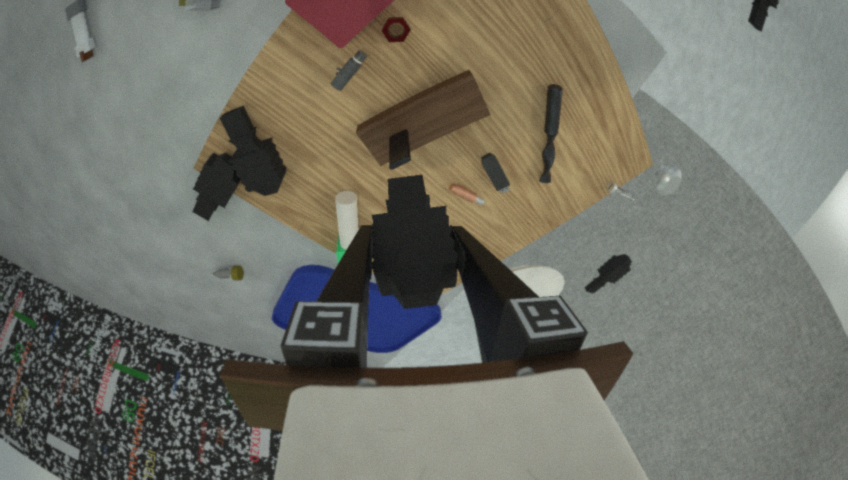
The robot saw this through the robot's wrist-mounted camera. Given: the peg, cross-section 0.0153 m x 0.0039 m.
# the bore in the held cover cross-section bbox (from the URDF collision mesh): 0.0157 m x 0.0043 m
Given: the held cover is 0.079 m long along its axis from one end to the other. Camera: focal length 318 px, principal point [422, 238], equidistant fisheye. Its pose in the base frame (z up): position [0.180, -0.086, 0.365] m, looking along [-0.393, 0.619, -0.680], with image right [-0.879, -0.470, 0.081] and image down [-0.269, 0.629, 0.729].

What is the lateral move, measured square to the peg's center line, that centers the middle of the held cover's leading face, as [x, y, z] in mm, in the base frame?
[1.8, 2.7, 0.0]
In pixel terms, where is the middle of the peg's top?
[399, 163]
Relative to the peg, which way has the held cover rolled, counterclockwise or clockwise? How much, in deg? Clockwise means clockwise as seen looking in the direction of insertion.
23° clockwise
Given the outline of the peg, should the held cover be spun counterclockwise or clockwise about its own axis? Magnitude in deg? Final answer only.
23° counterclockwise
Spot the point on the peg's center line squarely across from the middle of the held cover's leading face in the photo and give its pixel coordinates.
[400, 184]
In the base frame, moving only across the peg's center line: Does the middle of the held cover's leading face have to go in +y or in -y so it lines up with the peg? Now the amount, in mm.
2.7 mm +y
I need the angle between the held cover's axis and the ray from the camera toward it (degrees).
36
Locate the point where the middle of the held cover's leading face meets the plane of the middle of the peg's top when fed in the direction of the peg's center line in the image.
[404, 160]
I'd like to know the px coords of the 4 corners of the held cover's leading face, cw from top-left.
[387, 178], [422, 174], [423, 185], [389, 190]
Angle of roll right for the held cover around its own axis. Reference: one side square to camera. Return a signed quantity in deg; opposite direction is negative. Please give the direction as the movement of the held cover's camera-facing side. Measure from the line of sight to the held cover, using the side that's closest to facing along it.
-1
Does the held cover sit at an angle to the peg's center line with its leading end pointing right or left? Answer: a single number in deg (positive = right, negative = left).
-1
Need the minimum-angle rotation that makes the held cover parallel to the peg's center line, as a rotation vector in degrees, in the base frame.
[-1, 1, 0]
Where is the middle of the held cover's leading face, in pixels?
[405, 182]
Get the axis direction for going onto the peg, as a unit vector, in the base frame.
[0.00, 0.00, -1.00]
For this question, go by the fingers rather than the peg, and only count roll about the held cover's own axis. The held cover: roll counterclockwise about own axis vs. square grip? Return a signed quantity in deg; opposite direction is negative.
9
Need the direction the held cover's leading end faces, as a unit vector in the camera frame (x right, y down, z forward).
[-0.11, -0.72, 0.68]
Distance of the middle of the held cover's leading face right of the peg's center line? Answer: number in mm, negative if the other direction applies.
2.9
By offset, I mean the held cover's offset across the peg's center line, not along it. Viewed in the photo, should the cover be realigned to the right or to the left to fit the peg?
Left
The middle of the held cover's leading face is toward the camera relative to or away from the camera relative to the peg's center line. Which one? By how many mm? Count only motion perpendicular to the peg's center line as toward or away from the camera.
1.6 mm toward
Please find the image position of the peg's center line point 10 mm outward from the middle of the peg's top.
[400, 172]
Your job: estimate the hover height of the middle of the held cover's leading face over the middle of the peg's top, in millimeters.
22.2
